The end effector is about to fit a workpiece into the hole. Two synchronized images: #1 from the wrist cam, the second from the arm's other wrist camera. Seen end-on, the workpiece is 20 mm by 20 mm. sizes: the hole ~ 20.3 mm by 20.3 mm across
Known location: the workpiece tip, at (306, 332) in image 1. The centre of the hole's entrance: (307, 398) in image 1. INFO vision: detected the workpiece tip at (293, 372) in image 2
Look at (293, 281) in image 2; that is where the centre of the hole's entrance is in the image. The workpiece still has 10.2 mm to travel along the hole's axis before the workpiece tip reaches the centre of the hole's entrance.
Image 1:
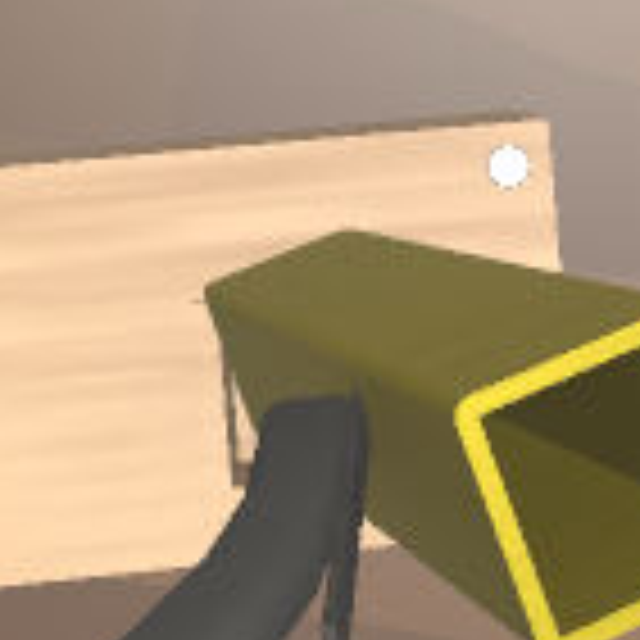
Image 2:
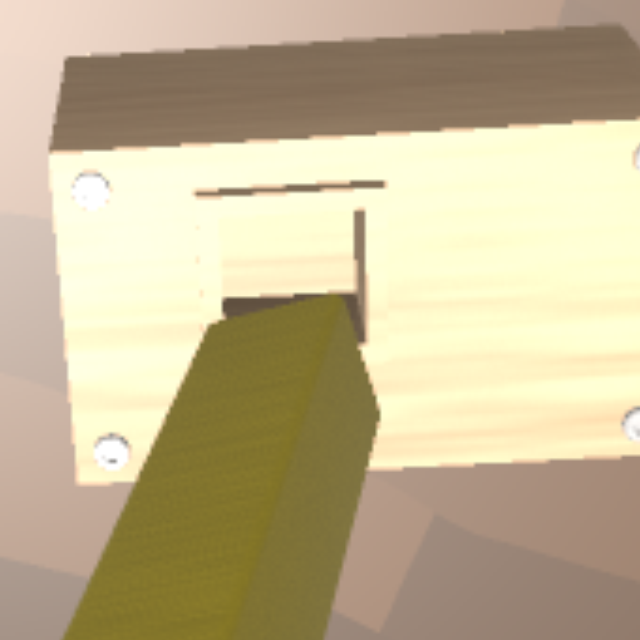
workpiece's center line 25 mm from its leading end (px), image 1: (349, 352)
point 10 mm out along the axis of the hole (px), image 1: (305, 411)
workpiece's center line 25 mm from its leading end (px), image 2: (264, 456)
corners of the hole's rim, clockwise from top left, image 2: (218, 217), (365, 209), (367, 343), (224, 351)
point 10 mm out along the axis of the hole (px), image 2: (297, 309)
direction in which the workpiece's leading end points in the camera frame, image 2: [0.21, -0.44, 0.87]
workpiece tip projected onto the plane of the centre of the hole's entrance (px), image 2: (289, 343)
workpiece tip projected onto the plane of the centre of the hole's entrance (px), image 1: (308, 322)

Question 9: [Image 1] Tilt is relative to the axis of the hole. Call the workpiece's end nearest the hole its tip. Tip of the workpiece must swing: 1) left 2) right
2

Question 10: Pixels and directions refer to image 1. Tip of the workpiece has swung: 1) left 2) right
1

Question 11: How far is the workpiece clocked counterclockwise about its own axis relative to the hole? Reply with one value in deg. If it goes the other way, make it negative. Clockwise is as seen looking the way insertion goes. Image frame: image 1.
16

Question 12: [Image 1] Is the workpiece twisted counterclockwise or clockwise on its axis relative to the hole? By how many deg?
16 degrees counterclockwise

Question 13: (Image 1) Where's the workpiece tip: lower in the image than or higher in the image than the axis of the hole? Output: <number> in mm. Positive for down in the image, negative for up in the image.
-9.5

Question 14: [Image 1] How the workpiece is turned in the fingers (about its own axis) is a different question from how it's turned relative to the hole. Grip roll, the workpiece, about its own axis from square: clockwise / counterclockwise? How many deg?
16 degrees counterclockwise

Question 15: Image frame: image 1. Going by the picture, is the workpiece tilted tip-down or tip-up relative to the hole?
tip-down

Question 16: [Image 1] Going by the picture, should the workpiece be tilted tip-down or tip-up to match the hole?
tip-up

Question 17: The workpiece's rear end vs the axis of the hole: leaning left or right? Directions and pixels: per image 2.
left

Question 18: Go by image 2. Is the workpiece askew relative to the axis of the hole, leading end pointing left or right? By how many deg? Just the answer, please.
12 degrees right
